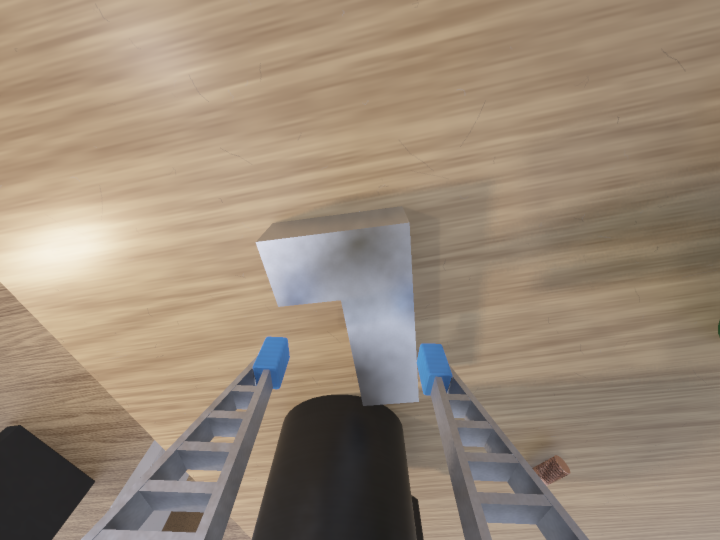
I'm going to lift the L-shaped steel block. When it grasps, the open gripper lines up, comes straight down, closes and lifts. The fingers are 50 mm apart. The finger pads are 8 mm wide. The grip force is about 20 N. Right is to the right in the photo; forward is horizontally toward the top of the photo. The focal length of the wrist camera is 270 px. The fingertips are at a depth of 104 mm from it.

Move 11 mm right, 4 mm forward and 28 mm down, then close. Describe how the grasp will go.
It's held firmly, and lifts cleanly.
